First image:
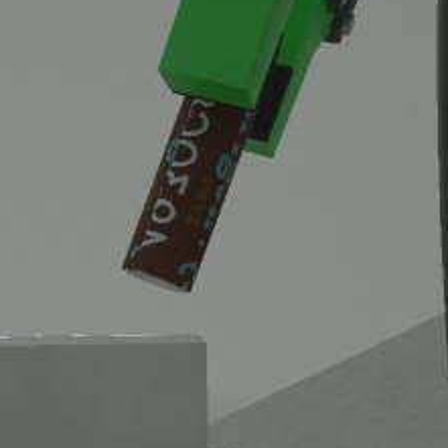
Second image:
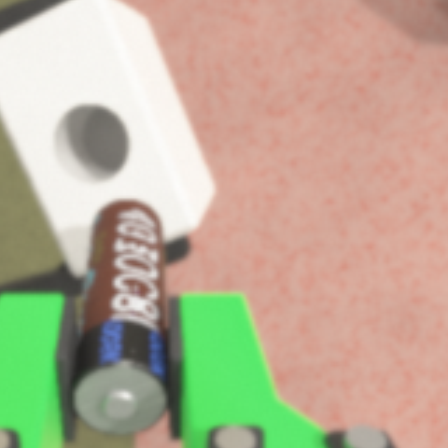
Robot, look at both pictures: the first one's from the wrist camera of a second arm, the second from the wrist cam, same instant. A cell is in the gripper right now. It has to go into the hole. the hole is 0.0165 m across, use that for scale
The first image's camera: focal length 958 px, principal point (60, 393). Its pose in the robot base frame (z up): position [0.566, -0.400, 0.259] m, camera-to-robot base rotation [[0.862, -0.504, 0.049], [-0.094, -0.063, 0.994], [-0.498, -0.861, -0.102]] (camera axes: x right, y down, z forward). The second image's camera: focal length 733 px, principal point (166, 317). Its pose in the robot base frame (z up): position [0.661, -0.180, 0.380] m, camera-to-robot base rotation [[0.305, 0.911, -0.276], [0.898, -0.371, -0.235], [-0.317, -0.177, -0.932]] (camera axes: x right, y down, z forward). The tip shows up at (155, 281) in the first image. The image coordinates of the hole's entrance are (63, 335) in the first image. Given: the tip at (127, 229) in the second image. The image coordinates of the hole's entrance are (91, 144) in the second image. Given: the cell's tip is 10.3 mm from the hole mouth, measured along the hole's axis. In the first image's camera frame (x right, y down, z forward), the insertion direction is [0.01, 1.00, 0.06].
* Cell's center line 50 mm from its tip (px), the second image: (120, 401)

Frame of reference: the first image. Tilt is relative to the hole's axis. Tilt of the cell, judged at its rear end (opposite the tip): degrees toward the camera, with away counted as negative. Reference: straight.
-2.6°

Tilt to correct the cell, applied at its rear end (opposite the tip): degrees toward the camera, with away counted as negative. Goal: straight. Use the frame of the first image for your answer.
2.6°

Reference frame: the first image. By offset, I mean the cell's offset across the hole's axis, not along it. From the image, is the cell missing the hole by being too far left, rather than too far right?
No

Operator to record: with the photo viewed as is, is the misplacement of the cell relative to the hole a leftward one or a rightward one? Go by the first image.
Rightward
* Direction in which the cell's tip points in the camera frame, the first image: [-0.34, 0.94, 0.04]
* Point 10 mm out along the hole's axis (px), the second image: (79, 147)

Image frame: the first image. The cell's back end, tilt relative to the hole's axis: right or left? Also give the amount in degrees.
Right, 20.7 deg

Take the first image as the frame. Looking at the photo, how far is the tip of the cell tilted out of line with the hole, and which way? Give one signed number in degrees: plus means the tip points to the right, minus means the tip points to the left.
-20.7°
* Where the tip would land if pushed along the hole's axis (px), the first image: (155, 334)

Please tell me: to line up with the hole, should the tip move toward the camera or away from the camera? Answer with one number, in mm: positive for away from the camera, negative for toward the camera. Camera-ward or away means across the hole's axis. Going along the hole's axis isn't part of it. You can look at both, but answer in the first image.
-4.3

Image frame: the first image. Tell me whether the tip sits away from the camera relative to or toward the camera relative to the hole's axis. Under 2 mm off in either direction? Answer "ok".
Away
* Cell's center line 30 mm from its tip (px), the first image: (208, 135)
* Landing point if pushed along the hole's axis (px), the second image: (136, 221)
